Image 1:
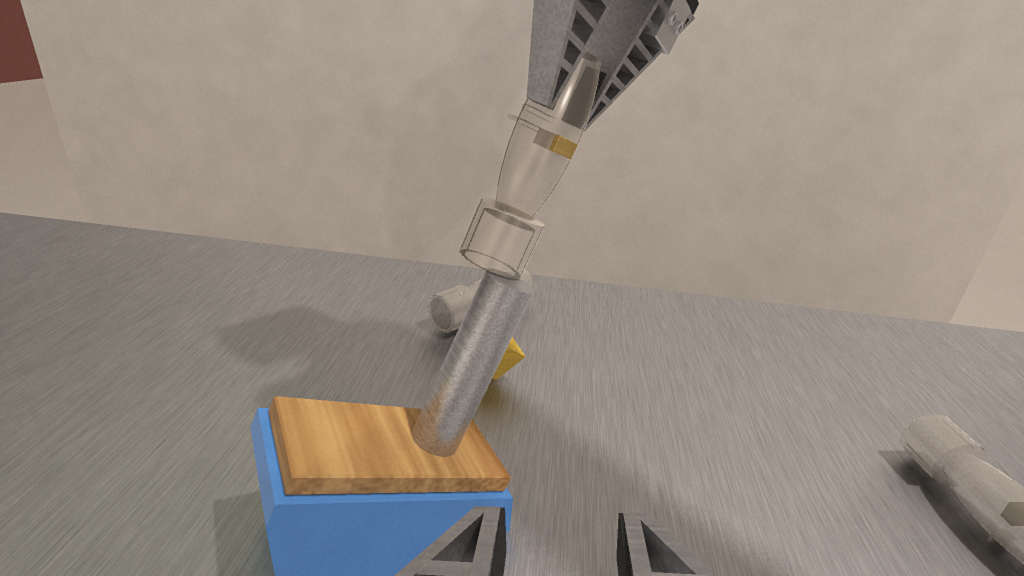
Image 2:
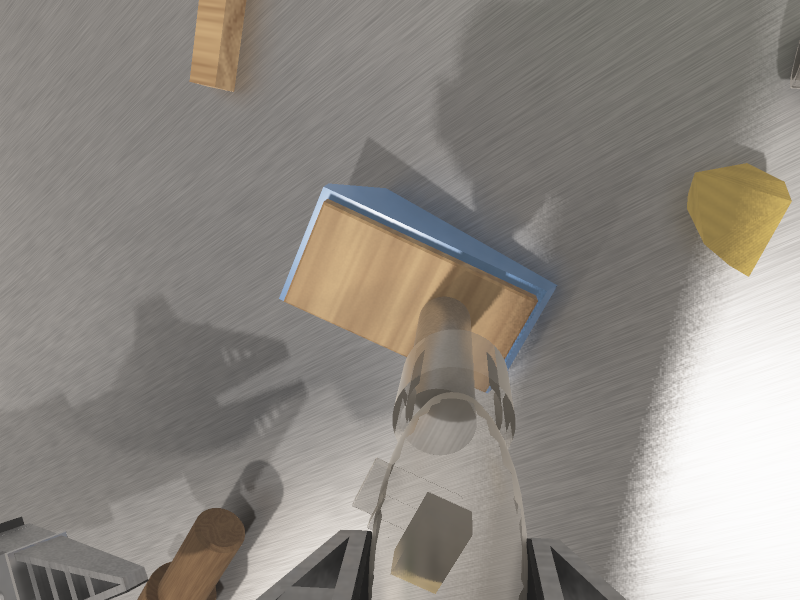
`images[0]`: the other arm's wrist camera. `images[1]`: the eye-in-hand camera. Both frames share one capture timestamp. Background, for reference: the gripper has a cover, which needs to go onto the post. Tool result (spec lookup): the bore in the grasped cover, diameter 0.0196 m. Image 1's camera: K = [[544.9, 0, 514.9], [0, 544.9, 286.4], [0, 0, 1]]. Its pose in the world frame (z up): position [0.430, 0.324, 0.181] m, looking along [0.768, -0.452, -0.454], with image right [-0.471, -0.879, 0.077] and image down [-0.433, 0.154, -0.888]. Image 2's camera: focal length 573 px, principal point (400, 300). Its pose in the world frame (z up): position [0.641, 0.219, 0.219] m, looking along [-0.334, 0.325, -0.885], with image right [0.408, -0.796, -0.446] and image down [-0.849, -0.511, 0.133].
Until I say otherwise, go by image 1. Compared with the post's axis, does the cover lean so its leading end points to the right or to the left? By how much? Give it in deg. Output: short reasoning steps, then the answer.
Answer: Leading end at (490, 263)
50 mm back along its center line: (548, 130)
If it were straight, that would be at (551, 131)
The difference has a component of 2.9 px to the left
At about 2.99 px/mm, that's 2.9 / 2.99 = 1.0 mm
Its tail end leans asin(1.0 / 50) = 1° that way, so its leading end points to the right
Answer: Right, 1°
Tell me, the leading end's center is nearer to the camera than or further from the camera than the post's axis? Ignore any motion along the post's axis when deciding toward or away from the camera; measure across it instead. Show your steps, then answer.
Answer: Image 1: leading end at (490, 263), post at (510, 280)
Image 2: leading end at (455, 377), post at (438, 422)
Let g be the gap along the axis, d the offset away from image 1's camera, and s the offset to the right in image 1
s ≈ -8.8 mm
In image 1 it looks 2.5 mm out along the axis: 0.97 g + 0.23 d + 0.01 s = 2.5
In image 2 it looks 3.2 mm across the axis (right is positive): 0.85 d + 0.53 s = 3.2
Solving: g = 0.5 mm, d = 9.3 mm
Answer: Further
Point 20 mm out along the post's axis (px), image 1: (535, 227)
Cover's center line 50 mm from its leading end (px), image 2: (449, 526)
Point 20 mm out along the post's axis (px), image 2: (435, 473)
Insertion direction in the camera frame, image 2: [0.10, -0.32, 0.94]
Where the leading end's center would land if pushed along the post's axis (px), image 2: (455, 377)
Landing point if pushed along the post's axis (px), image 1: (489, 264)
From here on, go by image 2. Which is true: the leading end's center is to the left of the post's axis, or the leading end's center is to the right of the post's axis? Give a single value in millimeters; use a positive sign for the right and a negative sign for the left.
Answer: 3.5
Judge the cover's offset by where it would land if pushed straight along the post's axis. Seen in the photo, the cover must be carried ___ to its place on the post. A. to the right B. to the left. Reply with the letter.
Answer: B
